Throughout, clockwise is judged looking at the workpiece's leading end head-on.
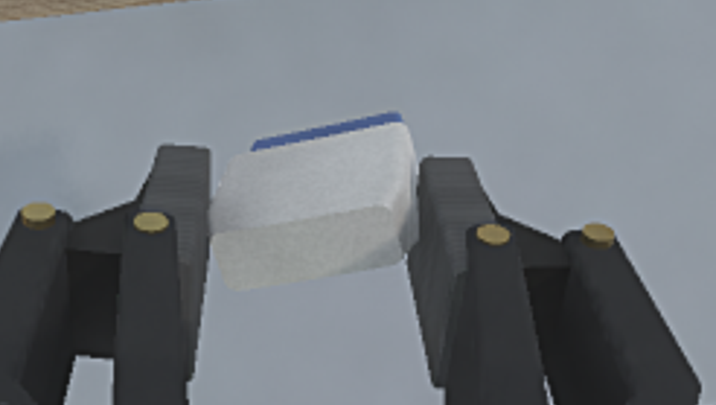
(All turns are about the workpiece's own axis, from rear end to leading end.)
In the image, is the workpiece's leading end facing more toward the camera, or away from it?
Away
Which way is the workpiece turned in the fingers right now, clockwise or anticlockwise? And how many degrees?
Clockwise, 19°
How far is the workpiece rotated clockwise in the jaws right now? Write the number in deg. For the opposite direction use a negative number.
+19
